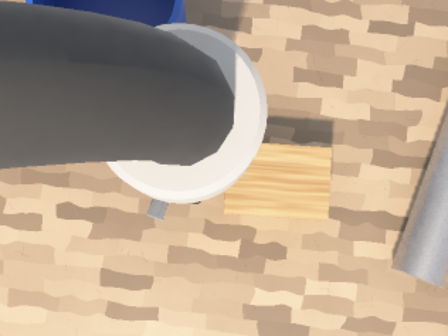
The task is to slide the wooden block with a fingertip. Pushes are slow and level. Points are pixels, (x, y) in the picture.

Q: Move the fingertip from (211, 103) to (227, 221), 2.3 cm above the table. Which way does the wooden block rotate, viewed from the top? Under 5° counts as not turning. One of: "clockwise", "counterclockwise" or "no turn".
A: counterclockwise
